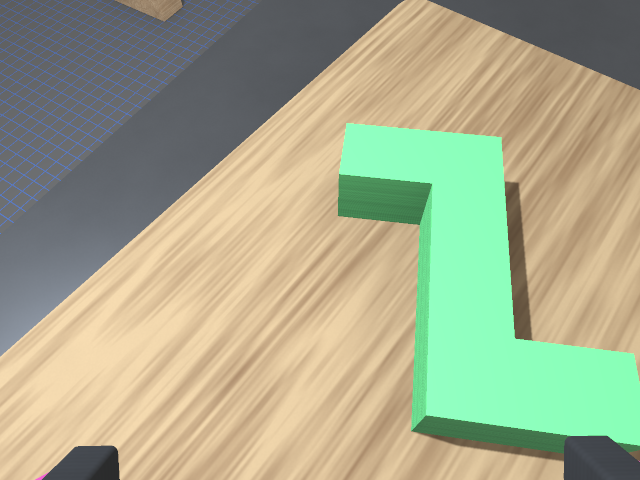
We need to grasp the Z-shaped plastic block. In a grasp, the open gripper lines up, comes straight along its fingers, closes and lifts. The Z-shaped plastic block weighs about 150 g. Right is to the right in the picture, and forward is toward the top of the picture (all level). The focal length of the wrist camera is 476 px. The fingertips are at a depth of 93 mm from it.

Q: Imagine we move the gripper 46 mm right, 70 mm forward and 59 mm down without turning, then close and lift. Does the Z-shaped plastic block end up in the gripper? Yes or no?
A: Yes

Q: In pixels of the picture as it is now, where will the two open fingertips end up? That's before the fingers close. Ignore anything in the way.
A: (340, 277) and (572, 272)

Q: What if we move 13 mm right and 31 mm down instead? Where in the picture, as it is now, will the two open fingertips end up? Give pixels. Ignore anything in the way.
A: (219, 479) and (563, 472)

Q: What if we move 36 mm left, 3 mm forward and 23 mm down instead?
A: (9, 463) and (367, 456)
